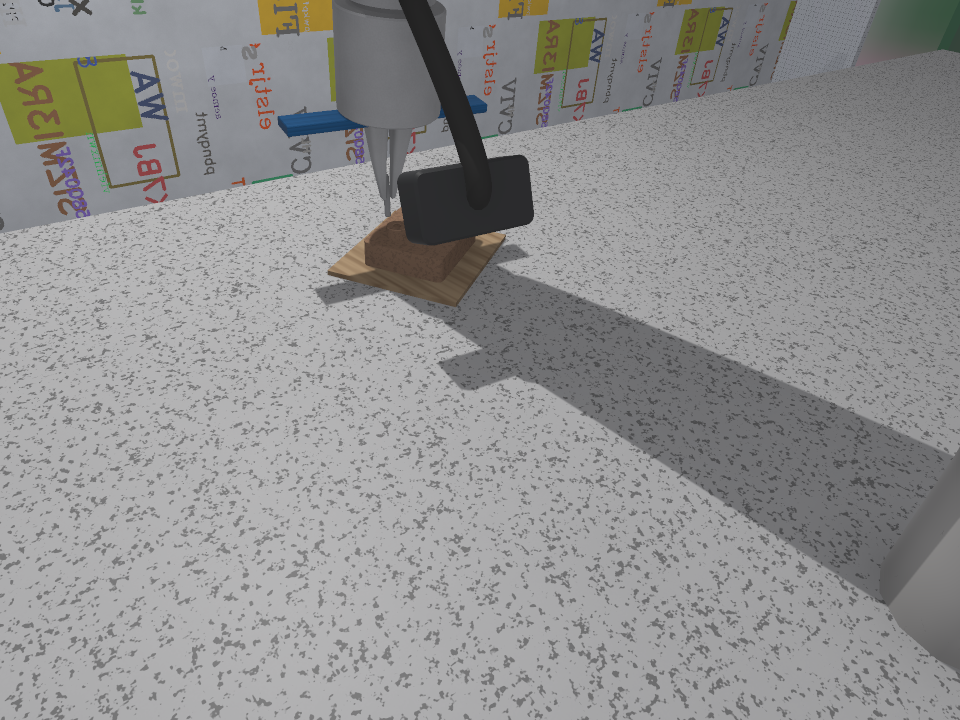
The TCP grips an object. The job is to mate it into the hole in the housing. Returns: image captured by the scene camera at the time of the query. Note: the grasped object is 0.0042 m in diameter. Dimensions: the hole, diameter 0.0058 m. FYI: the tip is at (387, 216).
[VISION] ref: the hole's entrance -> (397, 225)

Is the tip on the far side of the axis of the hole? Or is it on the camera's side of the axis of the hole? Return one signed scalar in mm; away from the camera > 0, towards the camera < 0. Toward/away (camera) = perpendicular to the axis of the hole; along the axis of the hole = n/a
11.3
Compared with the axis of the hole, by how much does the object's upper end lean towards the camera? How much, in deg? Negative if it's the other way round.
-6
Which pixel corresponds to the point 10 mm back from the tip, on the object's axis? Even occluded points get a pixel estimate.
(387, 201)
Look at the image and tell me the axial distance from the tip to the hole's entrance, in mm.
1.5
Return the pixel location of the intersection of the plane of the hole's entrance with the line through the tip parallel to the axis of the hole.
(387, 218)
